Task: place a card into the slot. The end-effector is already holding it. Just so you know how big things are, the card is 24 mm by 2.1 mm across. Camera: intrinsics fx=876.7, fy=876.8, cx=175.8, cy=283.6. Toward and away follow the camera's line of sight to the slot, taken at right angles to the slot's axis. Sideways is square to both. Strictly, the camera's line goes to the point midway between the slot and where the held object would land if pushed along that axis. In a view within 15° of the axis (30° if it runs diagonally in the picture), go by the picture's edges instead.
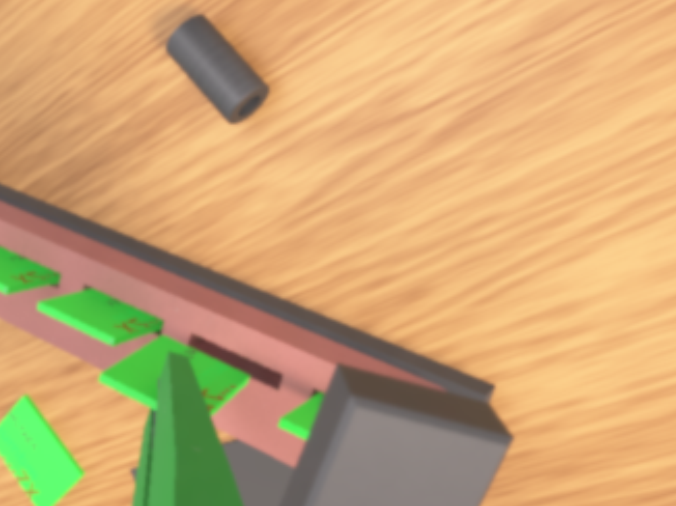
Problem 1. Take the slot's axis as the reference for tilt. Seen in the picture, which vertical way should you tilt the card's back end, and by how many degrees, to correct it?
Up, 6°

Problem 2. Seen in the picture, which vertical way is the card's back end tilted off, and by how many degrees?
Down, 6°

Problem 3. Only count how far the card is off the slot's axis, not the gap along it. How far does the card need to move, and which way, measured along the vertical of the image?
3.4 mm toward the bottom

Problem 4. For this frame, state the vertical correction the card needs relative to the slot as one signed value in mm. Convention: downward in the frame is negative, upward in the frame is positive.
-3.4 mm

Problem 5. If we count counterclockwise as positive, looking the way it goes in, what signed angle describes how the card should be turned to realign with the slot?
5°

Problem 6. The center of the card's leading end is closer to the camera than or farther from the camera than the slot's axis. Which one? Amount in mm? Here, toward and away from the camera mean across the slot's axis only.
farther, 5.3 mm

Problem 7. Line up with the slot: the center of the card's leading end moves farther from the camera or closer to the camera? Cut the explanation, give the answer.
closer

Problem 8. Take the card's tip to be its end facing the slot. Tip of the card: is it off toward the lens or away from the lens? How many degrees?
Away from the lens, 6°

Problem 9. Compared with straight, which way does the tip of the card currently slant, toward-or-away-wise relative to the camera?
Away from the camera

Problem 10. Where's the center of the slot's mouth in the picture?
[233, 361]

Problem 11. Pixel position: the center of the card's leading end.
[204, 358]

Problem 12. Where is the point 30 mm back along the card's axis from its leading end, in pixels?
[151, 398]

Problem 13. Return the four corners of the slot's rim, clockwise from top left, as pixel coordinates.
[190, 332], [282, 374], [277, 390], [186, 348]

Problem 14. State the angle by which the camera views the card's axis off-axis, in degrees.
28 degrees

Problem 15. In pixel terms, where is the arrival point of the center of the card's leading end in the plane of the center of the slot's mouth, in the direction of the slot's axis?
[210, 355]
